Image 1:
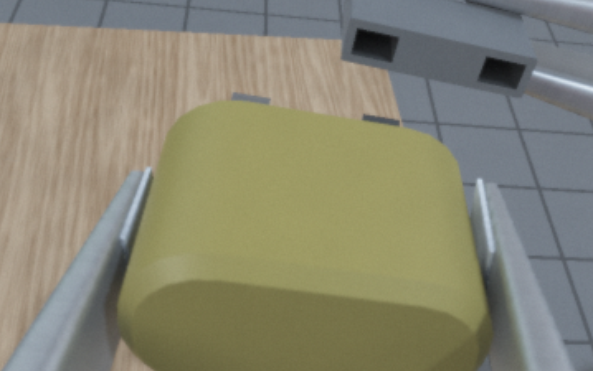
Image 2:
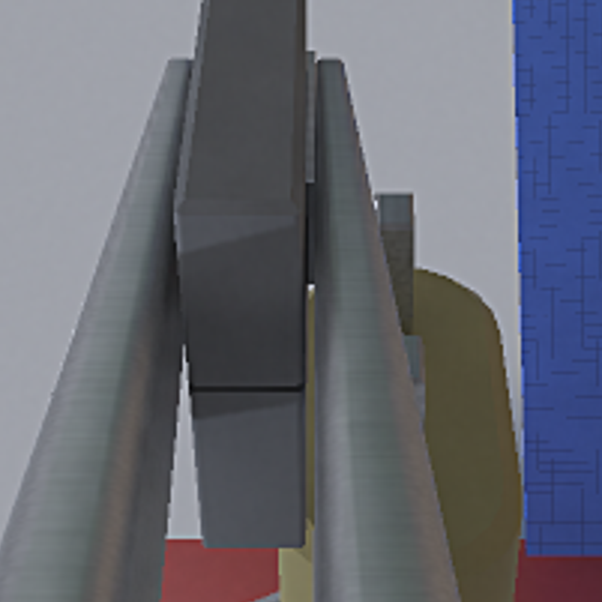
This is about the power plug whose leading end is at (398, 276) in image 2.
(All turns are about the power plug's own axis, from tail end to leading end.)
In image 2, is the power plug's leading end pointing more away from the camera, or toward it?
toward
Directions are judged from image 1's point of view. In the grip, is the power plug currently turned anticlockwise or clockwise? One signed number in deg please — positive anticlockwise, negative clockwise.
-10
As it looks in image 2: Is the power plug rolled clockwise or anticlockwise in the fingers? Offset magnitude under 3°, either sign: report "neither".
anticlockwise
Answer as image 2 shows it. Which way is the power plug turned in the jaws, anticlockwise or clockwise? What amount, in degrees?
anticlockwise, 10°
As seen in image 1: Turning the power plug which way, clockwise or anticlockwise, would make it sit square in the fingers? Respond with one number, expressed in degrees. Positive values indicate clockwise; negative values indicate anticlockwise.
-10
